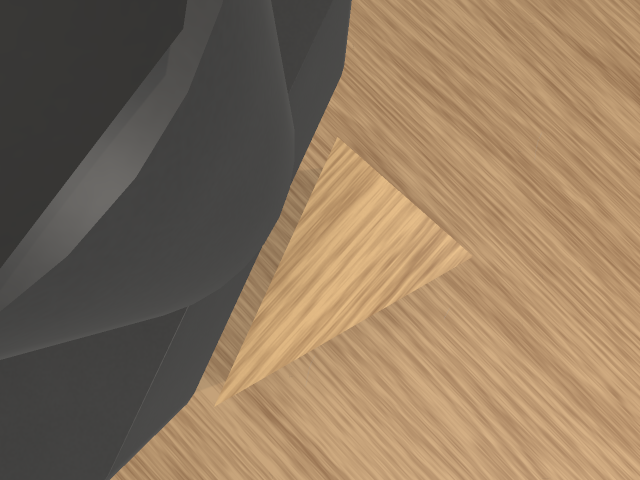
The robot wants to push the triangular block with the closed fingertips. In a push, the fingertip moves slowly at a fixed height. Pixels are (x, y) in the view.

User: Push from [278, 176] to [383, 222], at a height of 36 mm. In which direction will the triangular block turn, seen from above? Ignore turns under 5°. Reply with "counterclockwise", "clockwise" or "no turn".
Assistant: clockwise
